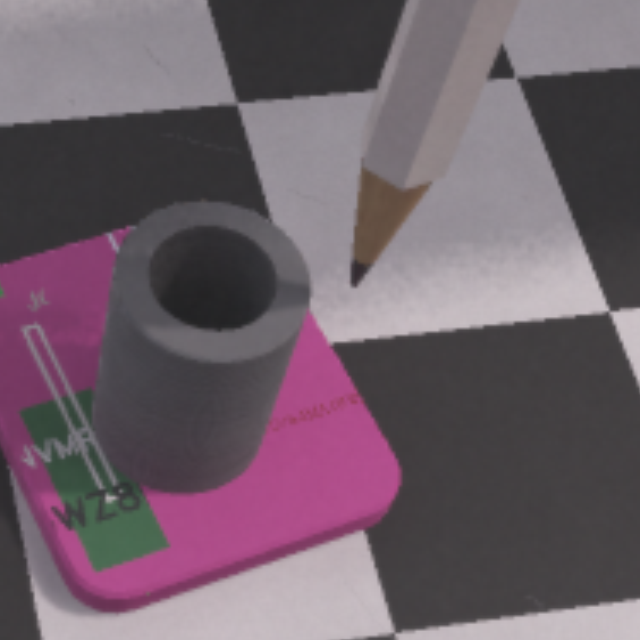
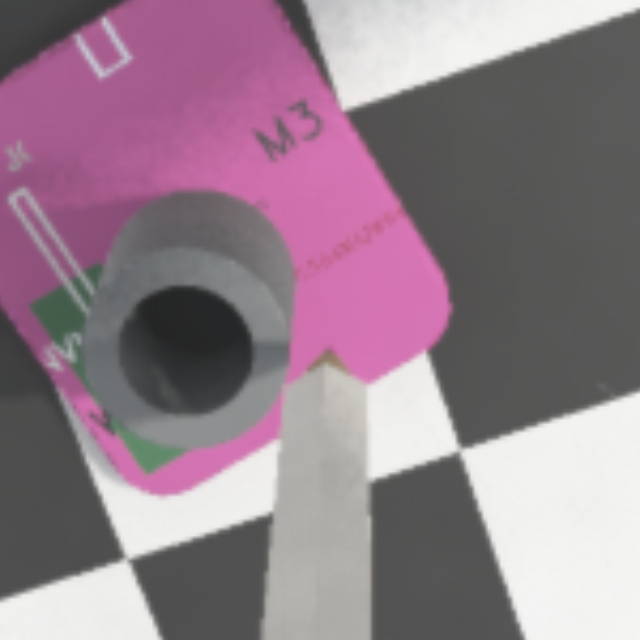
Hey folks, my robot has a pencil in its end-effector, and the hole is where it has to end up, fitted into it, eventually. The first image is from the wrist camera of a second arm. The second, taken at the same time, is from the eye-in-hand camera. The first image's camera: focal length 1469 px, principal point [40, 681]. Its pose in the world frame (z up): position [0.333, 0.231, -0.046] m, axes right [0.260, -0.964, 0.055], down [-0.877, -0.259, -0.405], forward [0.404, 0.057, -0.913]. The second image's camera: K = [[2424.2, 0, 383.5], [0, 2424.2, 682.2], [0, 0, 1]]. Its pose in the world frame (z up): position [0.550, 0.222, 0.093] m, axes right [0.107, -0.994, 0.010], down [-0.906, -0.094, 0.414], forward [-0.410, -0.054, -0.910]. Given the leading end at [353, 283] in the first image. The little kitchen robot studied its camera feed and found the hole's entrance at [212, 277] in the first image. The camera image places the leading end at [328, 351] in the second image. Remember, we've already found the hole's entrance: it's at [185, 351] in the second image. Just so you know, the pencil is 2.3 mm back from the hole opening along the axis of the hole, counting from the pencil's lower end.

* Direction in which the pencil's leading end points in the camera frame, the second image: [-0.01, -0.41, 0.91]
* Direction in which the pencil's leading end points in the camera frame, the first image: [-0.06, 0.40, 0.91]
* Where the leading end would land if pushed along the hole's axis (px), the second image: [329, 346]
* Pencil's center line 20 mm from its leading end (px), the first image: [397, 170]
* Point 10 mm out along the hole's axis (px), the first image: [226, 223]
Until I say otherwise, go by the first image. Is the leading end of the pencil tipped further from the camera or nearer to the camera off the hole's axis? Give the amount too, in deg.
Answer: 0 deg
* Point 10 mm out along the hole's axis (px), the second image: [180, 375]
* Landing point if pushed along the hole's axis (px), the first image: [349, 295]
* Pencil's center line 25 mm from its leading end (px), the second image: [326, 415]
